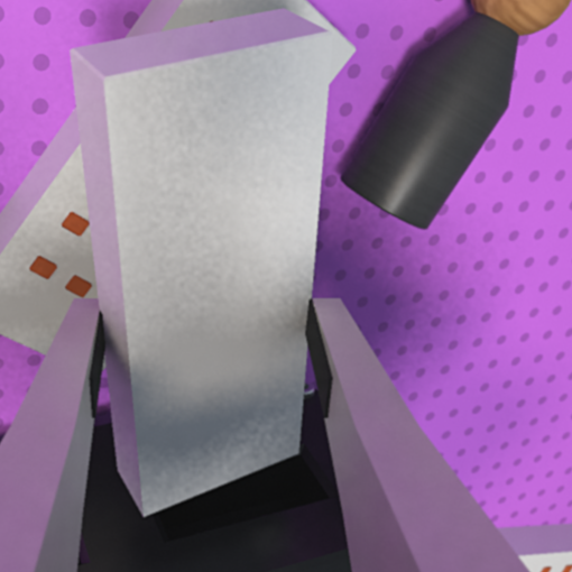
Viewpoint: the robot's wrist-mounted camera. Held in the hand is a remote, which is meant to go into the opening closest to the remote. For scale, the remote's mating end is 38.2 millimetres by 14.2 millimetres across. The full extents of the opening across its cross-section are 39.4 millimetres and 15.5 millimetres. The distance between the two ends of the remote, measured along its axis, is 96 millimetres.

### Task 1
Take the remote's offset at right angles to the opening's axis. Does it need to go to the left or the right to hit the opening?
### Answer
right
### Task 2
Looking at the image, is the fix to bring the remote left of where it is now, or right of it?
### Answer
The fix is to bring it right.
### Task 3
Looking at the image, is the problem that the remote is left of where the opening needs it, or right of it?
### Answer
It's left of it.
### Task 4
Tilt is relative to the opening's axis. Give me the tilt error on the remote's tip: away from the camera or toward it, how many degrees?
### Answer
Away from the camera, 5.4°
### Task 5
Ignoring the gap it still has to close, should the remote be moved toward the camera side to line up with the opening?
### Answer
No
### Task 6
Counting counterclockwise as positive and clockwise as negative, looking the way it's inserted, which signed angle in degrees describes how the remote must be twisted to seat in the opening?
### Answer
-7.1°
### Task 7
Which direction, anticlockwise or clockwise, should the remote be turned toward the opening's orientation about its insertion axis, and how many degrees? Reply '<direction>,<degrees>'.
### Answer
clockwise,7.1
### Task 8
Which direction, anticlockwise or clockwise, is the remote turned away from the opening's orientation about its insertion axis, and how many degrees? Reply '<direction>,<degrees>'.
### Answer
anticlockwise,7.1
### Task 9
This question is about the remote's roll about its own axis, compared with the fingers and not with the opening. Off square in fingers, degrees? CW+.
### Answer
-25.9°
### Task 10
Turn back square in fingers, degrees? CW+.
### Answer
+25.9°
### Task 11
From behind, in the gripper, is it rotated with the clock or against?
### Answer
against
